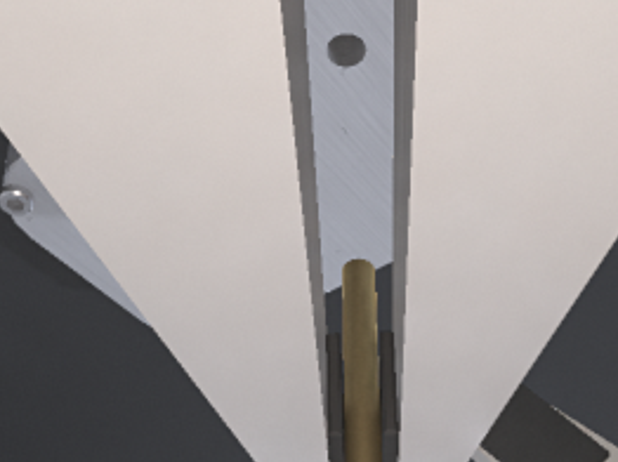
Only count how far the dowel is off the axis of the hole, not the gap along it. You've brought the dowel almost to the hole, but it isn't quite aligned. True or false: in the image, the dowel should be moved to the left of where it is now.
True
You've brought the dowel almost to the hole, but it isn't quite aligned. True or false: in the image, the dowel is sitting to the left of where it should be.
False
